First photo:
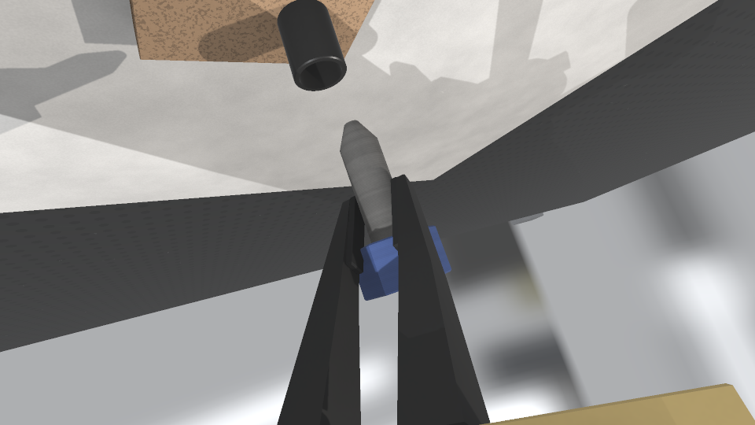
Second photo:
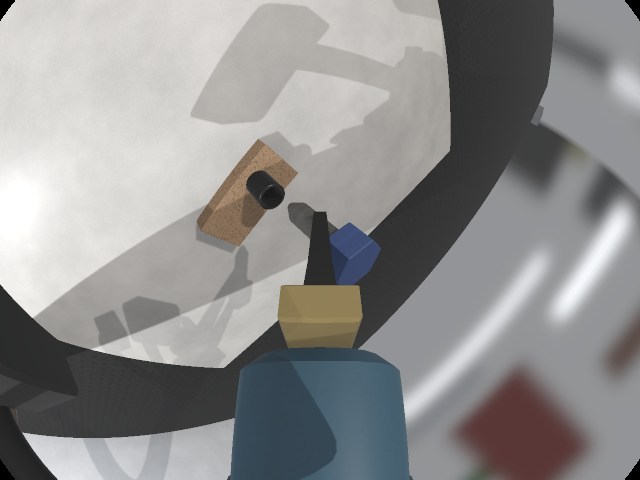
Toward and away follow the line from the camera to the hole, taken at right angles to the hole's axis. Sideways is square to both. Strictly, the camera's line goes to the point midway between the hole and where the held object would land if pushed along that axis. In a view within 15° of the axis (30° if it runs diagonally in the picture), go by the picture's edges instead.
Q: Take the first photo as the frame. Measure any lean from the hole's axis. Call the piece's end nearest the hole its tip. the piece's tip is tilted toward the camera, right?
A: yes

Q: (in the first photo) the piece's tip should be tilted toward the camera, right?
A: no

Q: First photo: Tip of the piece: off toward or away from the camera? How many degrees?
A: Toward, 3°

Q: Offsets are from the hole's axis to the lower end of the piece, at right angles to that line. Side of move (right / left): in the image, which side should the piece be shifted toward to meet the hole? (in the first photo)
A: Left
